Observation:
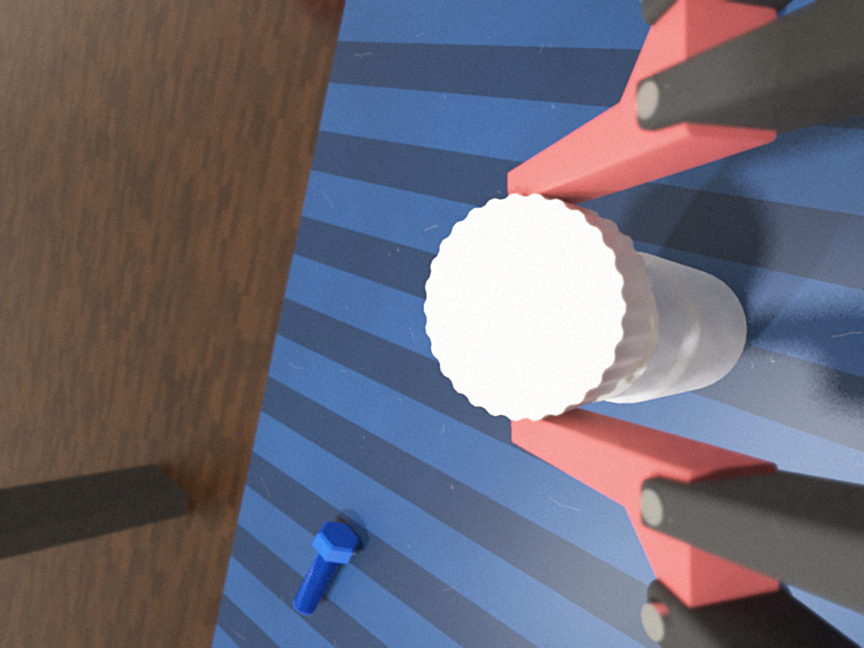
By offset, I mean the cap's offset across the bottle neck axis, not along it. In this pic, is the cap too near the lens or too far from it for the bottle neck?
Too near

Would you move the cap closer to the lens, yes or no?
No

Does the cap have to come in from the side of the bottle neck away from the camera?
No

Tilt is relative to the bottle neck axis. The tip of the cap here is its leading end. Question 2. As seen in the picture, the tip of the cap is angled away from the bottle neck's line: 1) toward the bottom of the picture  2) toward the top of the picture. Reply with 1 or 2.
2

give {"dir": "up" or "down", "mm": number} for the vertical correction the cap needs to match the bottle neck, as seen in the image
{"dir": "down", "mm": 4}
